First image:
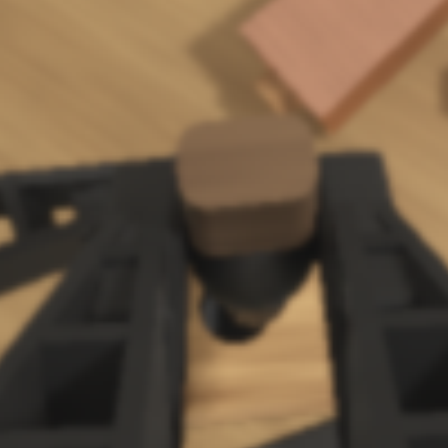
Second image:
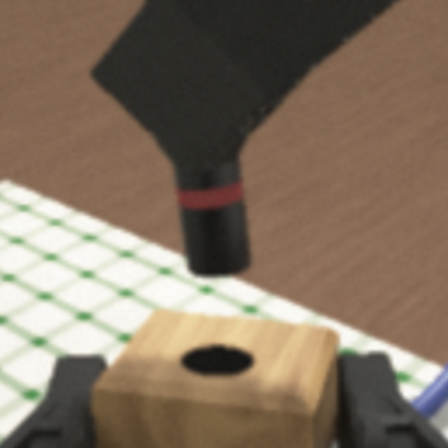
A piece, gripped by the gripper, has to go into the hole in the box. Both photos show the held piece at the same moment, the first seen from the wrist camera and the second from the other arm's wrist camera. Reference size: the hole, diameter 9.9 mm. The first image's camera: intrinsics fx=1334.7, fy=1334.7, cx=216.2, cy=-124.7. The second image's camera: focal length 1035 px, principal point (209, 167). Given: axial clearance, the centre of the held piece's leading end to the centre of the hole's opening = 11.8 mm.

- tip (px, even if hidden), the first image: (255, 290)
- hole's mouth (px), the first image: (235, 306)
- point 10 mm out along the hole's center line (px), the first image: (233, 298)
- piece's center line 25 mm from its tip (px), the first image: (251, 236)
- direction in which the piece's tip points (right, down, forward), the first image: [0.04, 0.50, 0.86]
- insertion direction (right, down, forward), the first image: [0.04, 0.39, 0.92]
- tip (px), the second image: (219, 268)
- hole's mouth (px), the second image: (217, 360)
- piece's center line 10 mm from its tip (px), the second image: (210, 194)
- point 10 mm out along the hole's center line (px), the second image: (217, 288)
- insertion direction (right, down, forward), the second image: [0.00, 0.97, 0.26]
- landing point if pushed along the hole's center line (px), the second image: (219, 350)
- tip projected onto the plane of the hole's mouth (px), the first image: (256, 300)
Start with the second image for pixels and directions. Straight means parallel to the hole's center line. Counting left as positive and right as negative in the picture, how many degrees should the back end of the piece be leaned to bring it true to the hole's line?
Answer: -7°
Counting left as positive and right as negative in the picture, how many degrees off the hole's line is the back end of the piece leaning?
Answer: 7°
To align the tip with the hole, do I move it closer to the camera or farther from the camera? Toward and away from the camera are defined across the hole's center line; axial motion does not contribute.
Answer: closer
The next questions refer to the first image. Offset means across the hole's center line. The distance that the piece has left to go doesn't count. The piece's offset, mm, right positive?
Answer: 3 mm
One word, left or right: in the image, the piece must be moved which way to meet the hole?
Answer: left
